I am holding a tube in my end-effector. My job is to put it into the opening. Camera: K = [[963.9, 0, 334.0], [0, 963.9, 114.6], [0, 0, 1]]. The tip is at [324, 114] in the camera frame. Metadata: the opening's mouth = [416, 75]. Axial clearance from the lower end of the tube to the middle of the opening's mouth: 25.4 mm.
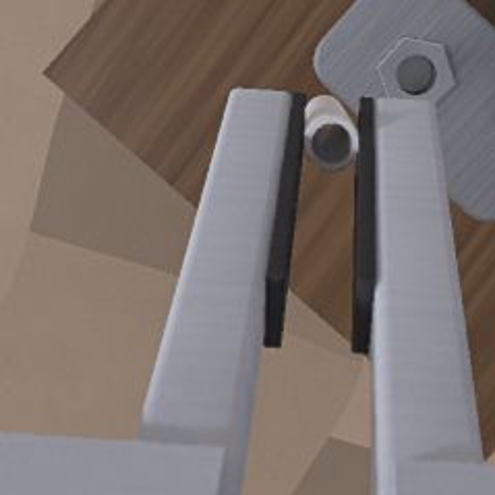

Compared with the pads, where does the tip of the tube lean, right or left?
Left
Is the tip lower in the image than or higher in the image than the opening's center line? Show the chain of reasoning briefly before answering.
Tip at [324, 114], opening at [416, 75]
Gap along the axis ≈ 25.4 mm
Pushed straight in, it lands at [326, 103]
Its miss has a component of 28.3 px down in the image
Scale that way ≈ 4.93 px/mm
Offset = 28.3 / 4.93 = 5.7 mm
Answer: Lower
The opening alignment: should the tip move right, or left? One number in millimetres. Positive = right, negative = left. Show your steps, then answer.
Tip at [324, 114], opening at [416, 75]
Gap along the axis ≈ 25.4 mm
Pushed straight in, it lands at [326, 103]
Its miss has a component of 90.1 px left
Scale that way ≈ 4.94 px/mm
Offset = 90.1 / 4.94 = 18.2 mm
Answer: +18.2
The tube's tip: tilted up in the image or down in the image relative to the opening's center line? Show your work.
Tip at [324, 114]
50 mm back along its center line: [331, 140]
If it were straight, that would be at [318, 152]
The difference has a component of 11.6 px up in the image
At about 7.96 px/mm, that's 11.6 / 7.96 = 1.5 mm
Its back end leans asin(1.5 / 50) = 2° that way, so its tip points down in the image
Answer: Down
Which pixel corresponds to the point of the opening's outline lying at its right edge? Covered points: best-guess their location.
[436, 75]
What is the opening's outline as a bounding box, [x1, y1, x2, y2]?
[396, 54, 436, 95]
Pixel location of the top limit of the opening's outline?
[416, 54]
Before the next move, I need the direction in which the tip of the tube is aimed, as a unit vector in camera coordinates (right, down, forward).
[-0.03, -0.06, 1.00]
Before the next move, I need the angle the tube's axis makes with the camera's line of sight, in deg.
4 degrees
